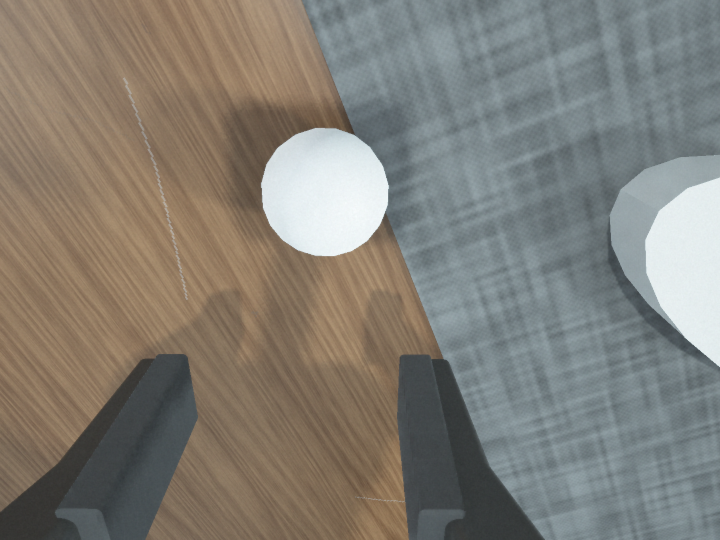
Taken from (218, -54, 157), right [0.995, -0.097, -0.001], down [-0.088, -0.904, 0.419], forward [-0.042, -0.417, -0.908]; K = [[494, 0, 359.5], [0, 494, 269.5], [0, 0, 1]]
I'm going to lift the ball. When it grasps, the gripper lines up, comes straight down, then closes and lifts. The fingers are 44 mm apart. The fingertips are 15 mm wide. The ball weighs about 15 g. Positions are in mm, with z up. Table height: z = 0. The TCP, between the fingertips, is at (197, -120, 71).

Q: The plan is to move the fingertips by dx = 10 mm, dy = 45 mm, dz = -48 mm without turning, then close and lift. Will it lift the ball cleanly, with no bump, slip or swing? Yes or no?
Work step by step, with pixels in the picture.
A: Open fingertips: (246, 132) and (412, 132)
Their height above the table: 23 mm
Way in: clear.
The fingers overlap it by 10 mm from their tips.
They meet a corner or a slope.
That's too steep for friction to hold.
Answer: No
